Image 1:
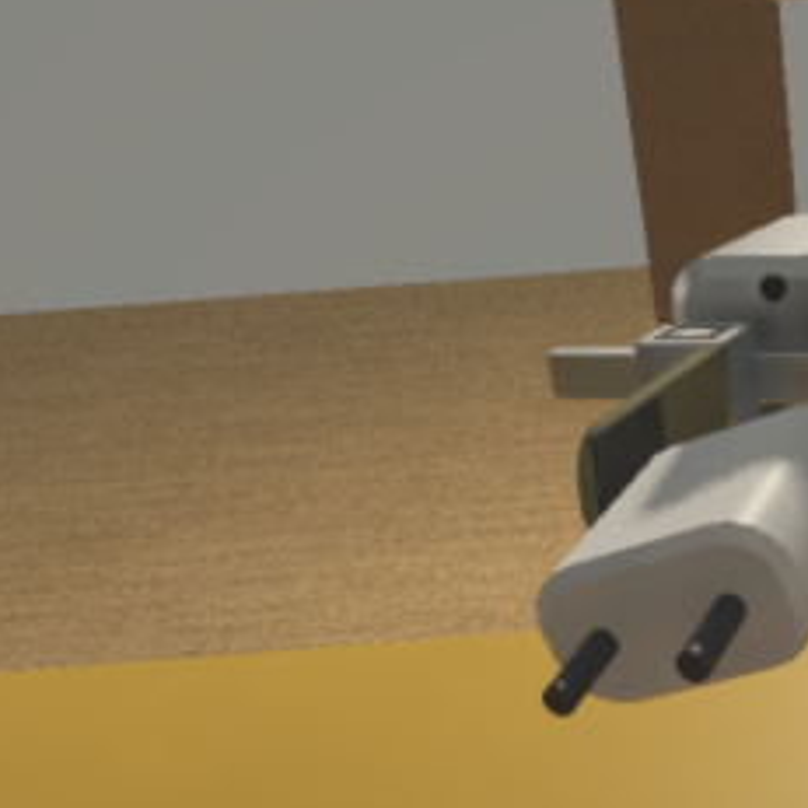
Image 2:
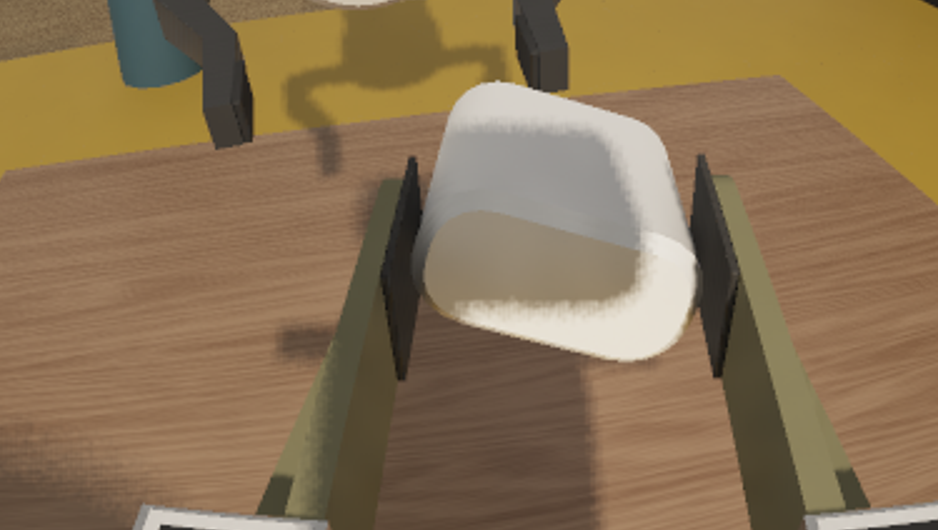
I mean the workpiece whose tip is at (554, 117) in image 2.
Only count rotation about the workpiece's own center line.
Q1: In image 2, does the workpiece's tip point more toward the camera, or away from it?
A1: away

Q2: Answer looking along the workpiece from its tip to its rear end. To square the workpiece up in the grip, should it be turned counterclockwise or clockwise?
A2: clockwise

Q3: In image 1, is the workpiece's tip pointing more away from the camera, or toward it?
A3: toward

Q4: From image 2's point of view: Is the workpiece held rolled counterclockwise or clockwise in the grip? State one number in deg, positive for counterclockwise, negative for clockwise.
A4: -18
